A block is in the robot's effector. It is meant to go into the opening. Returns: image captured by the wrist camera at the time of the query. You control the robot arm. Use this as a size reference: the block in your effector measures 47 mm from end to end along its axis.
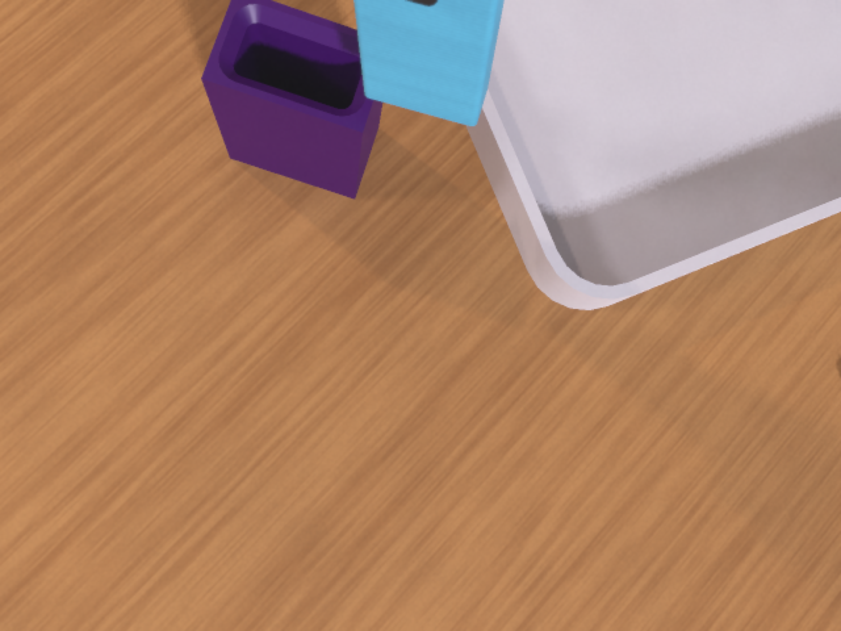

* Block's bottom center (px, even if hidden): (426, 93)
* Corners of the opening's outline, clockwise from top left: (248, 12), (367, 53), (349, 107), (228, 66)
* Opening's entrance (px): (298, 59)
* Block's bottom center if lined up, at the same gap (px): (297, 43)
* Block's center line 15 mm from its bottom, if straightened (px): (440, 44)
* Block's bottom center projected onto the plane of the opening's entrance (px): (422, 107)
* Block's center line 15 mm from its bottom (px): (428, 35)
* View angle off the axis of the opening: 27°
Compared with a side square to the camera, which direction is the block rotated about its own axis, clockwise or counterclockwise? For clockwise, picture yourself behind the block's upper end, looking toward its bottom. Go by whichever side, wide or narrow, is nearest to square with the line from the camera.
Clockwise
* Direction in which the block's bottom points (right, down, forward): [-0.01, 0.23, 0.97]
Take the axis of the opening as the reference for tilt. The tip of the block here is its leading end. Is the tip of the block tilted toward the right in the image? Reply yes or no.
yes
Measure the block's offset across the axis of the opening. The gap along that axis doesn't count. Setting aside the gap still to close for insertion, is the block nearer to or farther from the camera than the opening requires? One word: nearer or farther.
nearer
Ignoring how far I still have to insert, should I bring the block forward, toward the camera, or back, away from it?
I should bring it back.
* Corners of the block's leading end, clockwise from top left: (382, 63), (481, 90), (471, 123), (371, 95)
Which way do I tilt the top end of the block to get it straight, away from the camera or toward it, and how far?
Toward the camera, 4 degrees
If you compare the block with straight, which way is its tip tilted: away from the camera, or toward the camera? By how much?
Toward the camera, 4 degrees
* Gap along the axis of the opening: 5 mm
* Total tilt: 8°
